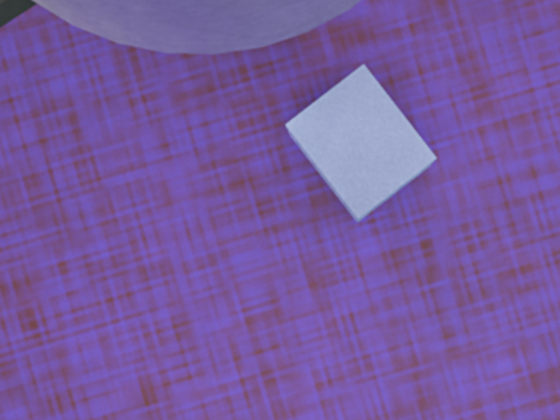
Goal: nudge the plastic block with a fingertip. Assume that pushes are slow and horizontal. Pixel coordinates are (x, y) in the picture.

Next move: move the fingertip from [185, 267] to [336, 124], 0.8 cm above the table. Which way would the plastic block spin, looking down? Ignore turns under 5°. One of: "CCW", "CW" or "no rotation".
CW
